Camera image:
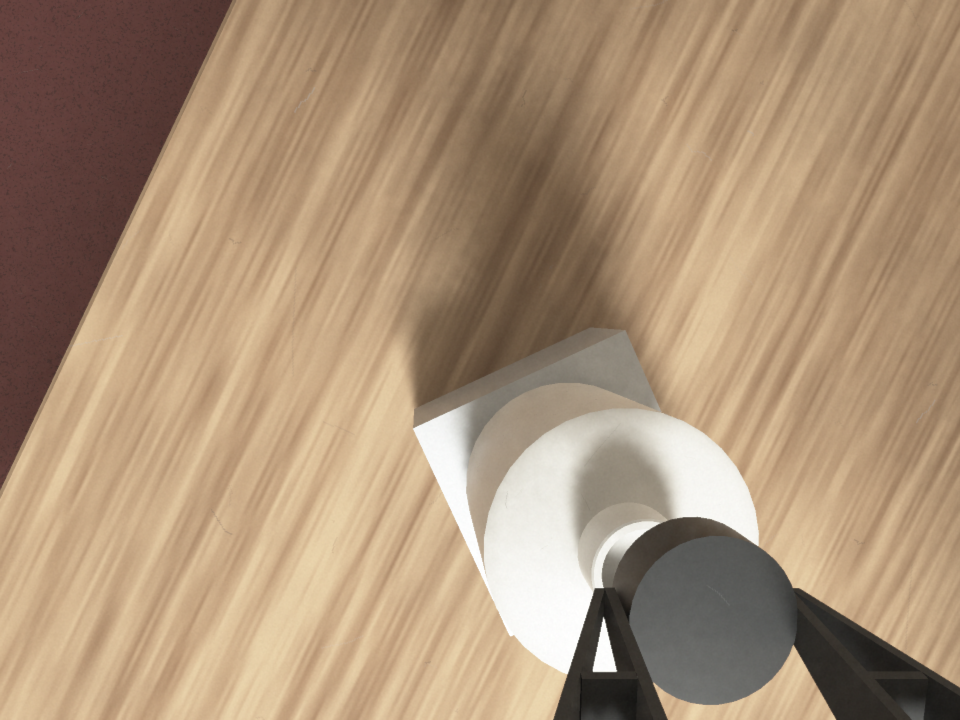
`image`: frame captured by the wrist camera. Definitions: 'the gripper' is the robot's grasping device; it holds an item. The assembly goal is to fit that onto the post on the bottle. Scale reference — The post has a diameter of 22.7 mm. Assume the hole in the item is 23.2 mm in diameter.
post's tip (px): [646, 573]
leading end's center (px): [688, 594]
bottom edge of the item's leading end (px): [687, 670]
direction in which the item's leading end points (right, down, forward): [-0.07, -0.06, 1.00]
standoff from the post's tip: 27.5 mm
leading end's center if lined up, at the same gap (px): [689, 622]
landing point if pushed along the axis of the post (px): [645, 549]
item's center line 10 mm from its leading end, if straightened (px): [708, 614]

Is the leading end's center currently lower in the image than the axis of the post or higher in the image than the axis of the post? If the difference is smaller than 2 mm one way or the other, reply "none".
higher

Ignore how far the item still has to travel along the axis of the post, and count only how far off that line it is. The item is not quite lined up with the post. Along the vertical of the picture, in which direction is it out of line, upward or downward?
Upward
